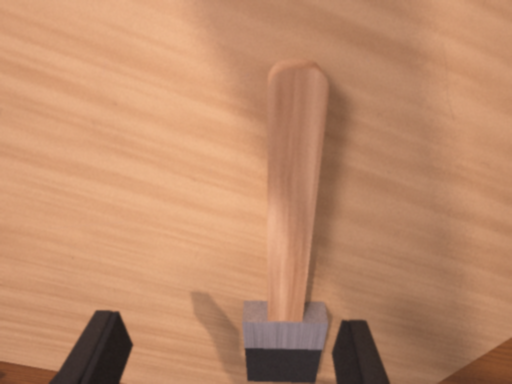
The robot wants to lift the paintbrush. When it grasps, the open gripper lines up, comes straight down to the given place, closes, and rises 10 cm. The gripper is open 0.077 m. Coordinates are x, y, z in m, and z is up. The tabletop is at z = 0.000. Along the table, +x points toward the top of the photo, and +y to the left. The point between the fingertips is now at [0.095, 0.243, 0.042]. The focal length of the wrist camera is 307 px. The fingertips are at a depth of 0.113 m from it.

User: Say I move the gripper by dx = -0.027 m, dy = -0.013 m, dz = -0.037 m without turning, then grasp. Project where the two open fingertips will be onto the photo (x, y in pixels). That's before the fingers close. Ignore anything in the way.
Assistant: [190, 291] and [339, 296]

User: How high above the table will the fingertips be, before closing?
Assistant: 0.005 m

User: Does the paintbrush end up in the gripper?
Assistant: Yes.
